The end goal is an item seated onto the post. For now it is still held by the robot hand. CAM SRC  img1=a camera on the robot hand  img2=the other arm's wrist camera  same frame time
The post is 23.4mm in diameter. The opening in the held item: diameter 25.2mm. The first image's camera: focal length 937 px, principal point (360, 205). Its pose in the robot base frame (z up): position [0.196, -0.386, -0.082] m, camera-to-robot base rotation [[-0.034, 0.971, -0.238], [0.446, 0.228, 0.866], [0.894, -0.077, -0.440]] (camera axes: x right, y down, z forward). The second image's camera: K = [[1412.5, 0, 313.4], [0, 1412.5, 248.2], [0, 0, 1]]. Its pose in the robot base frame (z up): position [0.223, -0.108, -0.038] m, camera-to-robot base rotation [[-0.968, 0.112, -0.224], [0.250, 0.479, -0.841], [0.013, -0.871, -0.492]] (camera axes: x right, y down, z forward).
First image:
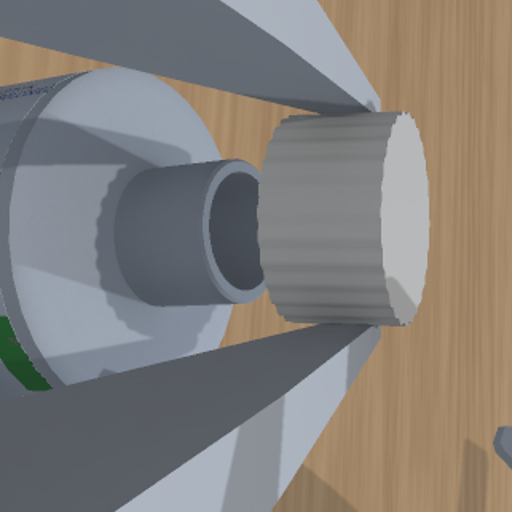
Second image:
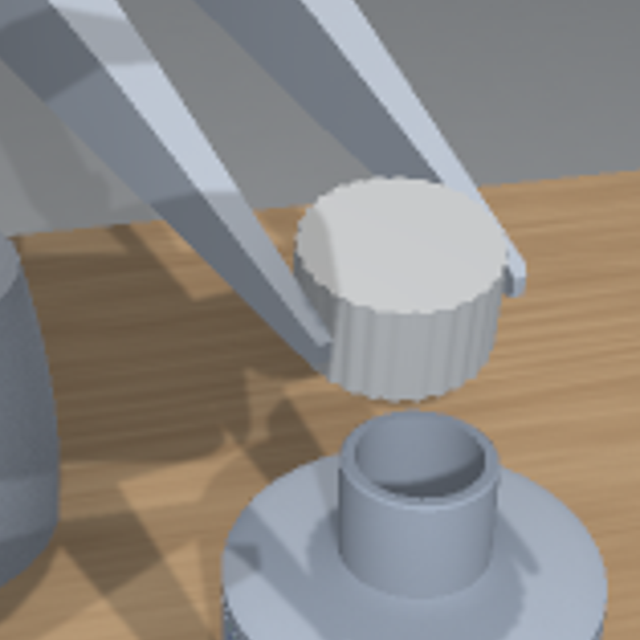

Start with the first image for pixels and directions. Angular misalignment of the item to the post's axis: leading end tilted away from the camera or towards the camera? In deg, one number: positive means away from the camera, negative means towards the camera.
-10

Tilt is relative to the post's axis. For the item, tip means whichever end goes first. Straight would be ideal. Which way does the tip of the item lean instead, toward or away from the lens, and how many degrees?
Toward the lens, 10°

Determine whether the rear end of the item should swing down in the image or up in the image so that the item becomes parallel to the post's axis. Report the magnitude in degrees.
4° up

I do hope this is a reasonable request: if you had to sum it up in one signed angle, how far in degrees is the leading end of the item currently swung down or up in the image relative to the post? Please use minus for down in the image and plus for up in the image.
+4°

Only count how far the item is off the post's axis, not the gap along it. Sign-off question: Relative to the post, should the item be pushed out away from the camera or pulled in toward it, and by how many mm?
Out away from the camera, 10.5 mm

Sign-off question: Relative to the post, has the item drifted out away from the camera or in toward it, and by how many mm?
In toward the camera, 10.5 mm

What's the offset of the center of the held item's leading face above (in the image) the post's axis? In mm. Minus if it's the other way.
1.2

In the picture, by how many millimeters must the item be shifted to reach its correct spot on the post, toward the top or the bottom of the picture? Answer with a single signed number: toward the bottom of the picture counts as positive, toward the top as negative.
+1.2 mm

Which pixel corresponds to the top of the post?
(244, 230)

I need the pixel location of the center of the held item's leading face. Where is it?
(296, 218)

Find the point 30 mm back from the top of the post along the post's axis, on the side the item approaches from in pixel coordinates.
(415, 217)

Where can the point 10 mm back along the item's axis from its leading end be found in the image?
(363, 218)

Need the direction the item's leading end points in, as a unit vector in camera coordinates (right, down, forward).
[-0.96, 0.01, 0.28]

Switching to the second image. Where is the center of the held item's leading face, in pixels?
(393, 327)

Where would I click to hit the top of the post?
(419, 456)

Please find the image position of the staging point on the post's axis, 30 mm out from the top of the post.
(431, 278)

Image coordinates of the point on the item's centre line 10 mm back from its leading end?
(398, 276)

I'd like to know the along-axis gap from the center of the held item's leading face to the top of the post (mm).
15.9

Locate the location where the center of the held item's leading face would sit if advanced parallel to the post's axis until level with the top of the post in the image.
(389, 415)

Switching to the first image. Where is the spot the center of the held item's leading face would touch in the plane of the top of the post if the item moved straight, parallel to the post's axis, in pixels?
(205, 226)

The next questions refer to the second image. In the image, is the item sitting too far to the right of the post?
No
